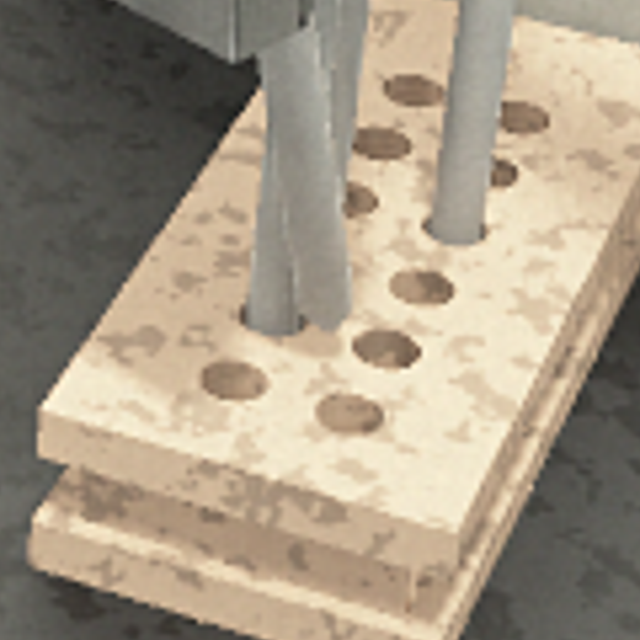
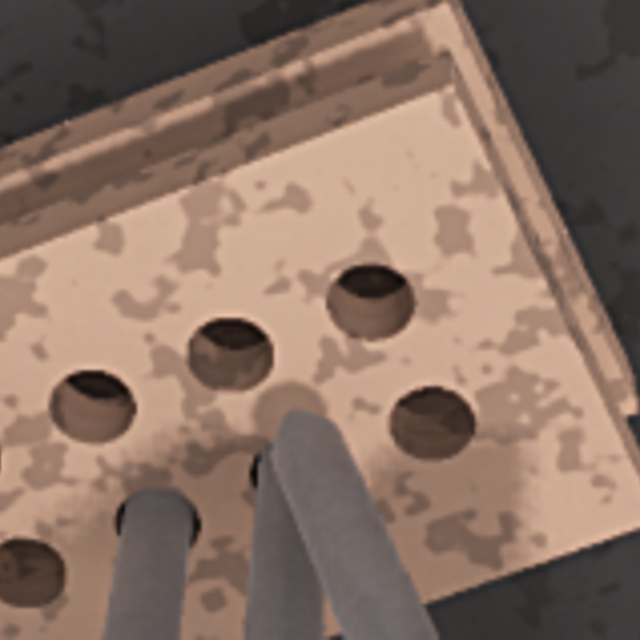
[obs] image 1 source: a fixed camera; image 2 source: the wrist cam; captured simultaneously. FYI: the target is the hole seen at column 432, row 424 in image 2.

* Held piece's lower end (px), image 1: (330,324)
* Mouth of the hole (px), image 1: (233,380)
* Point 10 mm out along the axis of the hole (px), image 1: (244,283)
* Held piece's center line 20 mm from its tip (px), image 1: (304,161)
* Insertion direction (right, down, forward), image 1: [-0.01, 0.84, 0.55]
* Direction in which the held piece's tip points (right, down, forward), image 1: [0.22, 0.69, 0.69]
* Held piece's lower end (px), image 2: (295,421)
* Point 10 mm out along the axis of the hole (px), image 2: (435,525)
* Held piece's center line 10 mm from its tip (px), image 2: (338,519)
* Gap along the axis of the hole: 0.30 cm
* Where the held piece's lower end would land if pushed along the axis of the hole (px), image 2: (297,393)
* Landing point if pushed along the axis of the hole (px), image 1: (326,353)
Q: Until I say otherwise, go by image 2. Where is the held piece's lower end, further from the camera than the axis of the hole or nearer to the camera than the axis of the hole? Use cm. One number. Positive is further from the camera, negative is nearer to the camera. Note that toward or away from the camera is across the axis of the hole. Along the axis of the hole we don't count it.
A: -0.22
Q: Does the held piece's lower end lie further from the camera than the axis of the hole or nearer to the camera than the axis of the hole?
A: Nearer
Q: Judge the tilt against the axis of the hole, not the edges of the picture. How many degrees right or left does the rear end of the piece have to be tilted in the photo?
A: 17.6° left.
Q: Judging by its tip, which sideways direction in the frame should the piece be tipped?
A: Right
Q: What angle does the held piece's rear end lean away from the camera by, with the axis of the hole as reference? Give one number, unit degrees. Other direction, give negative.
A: -0.5
